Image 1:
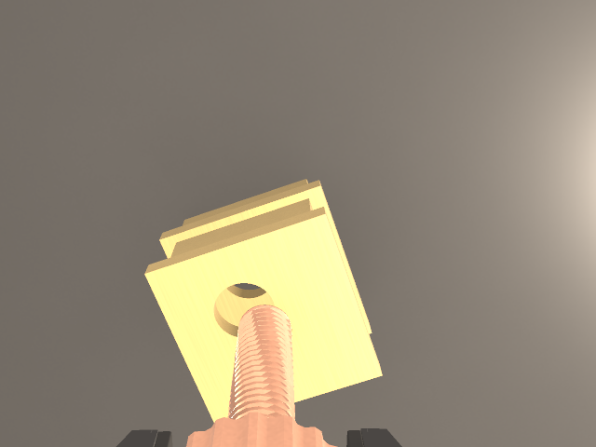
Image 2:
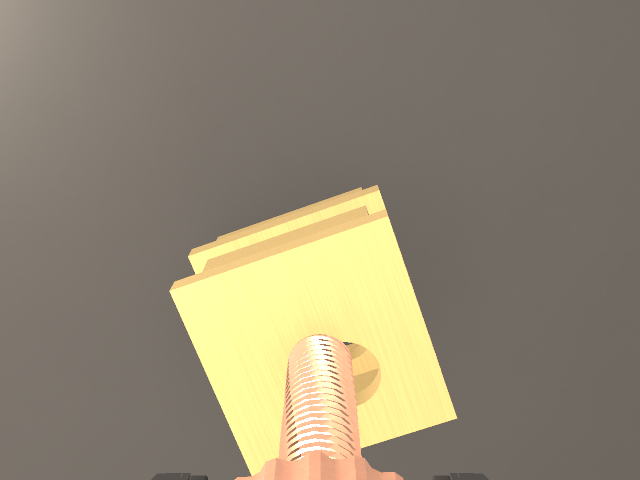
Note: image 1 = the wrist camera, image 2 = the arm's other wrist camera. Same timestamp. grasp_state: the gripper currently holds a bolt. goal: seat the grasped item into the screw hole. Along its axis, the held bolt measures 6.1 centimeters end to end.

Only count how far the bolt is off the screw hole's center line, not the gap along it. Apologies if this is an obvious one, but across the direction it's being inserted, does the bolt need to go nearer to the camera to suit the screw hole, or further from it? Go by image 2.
further

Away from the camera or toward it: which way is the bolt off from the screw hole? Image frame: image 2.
toward

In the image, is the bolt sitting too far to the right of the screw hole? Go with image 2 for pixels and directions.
No

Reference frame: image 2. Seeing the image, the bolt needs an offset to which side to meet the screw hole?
The right

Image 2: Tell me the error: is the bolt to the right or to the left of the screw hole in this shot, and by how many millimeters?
To the left, 4.4 millimeters
